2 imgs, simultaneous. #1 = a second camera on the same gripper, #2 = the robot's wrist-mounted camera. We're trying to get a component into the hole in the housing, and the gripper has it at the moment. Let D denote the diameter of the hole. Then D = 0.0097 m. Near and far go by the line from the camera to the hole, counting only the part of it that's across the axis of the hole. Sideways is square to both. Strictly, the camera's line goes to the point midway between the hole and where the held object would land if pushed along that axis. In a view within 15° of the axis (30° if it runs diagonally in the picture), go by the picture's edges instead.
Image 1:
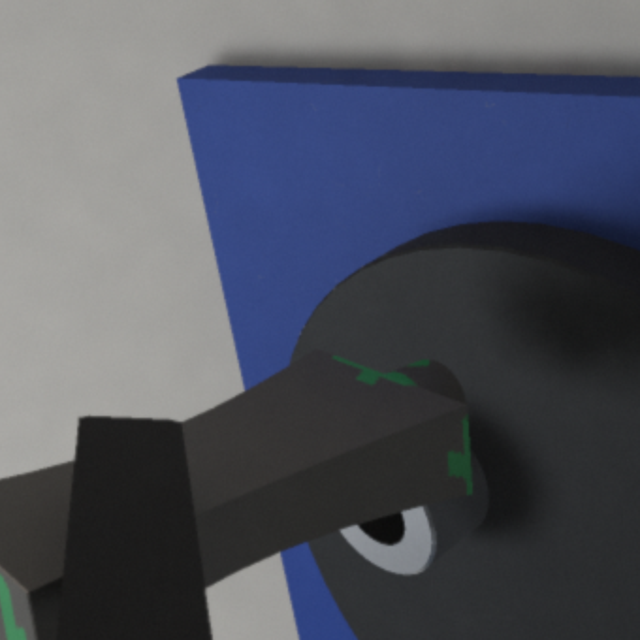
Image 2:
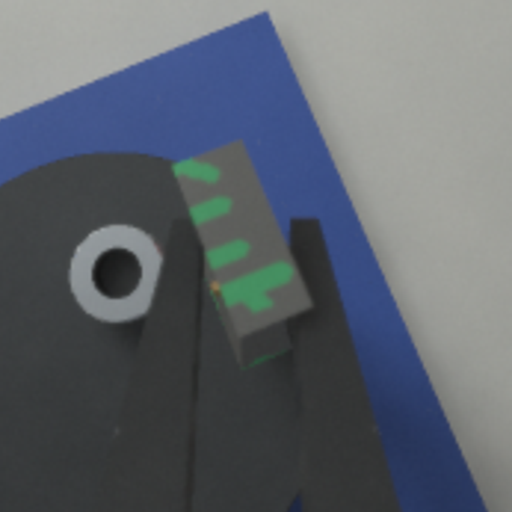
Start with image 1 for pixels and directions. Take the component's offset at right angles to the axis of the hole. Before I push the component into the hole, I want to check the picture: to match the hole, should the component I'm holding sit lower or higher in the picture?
lower
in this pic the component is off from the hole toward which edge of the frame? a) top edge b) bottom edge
a
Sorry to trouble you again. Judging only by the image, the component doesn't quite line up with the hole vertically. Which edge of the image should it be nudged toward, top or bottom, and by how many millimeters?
Bottom, 6 mm
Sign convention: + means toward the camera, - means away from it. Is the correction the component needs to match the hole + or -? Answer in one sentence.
The correction is -.
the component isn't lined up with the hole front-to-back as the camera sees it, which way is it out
forward, toward the camera
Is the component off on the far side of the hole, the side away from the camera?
No
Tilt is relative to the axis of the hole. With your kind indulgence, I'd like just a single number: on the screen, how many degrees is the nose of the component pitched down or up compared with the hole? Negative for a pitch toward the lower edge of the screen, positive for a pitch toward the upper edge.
-10°
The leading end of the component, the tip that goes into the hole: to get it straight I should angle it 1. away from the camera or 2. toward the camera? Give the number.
1
